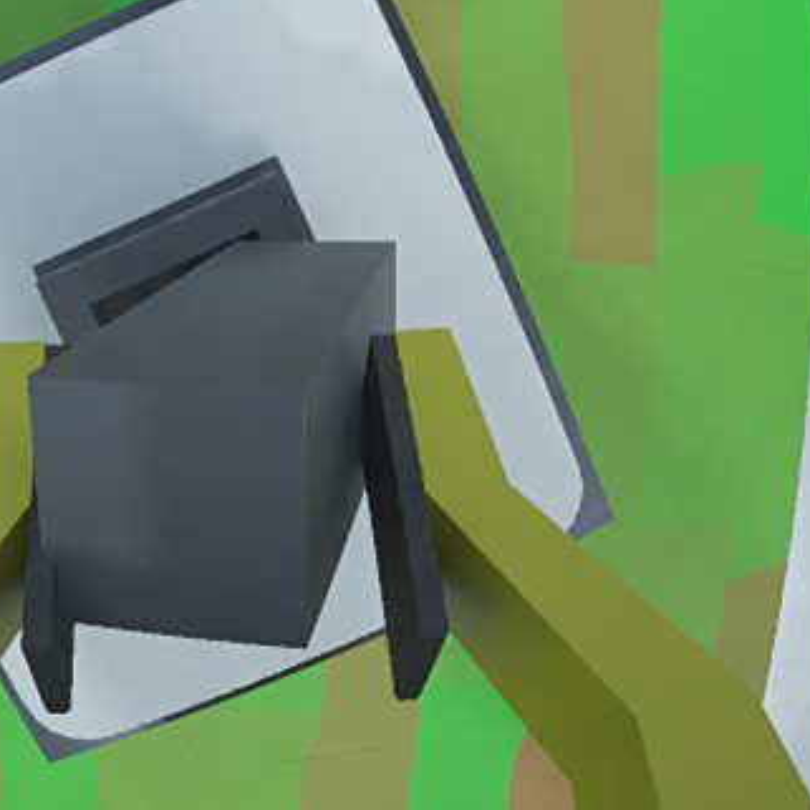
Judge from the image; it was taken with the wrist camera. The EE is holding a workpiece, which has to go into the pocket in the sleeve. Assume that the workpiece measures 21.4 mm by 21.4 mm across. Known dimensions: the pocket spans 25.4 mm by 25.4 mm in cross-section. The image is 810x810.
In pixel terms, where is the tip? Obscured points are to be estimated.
[316, 319]
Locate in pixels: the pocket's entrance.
[210, 349]
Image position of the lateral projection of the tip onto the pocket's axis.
[211, 355]
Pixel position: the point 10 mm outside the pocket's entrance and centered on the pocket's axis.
[211, 363]
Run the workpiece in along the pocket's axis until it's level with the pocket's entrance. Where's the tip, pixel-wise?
[313, 314]
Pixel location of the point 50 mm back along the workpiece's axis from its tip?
[219, 448]
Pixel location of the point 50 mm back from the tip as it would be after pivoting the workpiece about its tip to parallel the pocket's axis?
[377, 402]
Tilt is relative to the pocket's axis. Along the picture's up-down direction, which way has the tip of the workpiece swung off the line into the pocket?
Upward
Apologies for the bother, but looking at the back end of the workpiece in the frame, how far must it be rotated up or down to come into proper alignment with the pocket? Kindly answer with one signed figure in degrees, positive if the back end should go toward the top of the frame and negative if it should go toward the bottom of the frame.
+5°
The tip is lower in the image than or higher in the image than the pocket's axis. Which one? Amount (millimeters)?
Higher, 4.8 mm
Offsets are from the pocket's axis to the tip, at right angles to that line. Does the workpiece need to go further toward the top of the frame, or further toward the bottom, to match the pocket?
Further toward the bottom
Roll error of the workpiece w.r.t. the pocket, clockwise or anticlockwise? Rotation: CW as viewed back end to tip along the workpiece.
Clockwise
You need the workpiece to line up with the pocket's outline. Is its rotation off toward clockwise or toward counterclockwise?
It's off toward clockwise.
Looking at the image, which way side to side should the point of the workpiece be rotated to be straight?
Left
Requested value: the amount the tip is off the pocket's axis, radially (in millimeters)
14.9 mm
